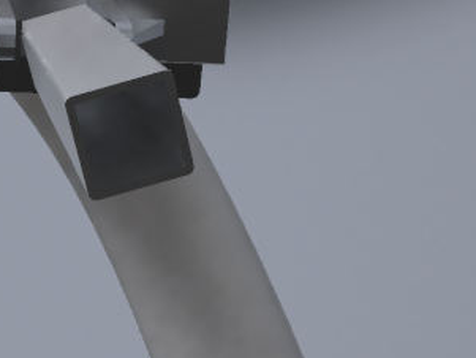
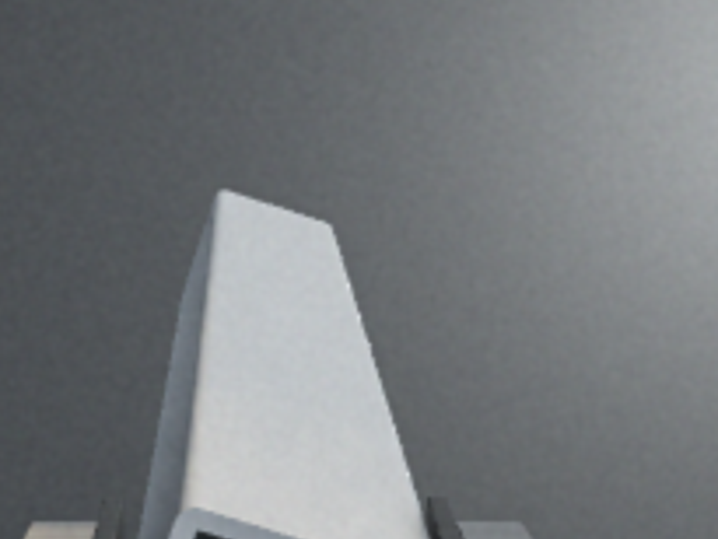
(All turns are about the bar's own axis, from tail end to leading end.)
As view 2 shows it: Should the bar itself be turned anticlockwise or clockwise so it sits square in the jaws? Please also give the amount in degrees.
Anticlockwise, 18 deg

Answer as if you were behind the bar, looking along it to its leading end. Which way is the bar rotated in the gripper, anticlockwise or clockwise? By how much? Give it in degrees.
Clockwise, 18 deg

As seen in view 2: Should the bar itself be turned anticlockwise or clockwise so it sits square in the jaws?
Anticlockwise
